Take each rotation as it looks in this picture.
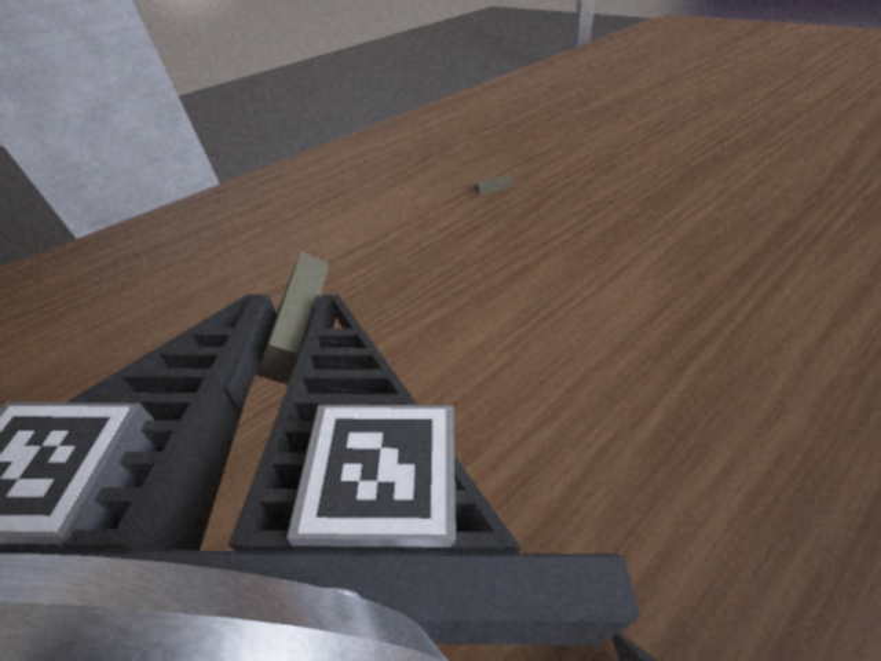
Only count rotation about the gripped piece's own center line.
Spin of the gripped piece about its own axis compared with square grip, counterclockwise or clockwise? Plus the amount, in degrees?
Clockwise, 30 deg
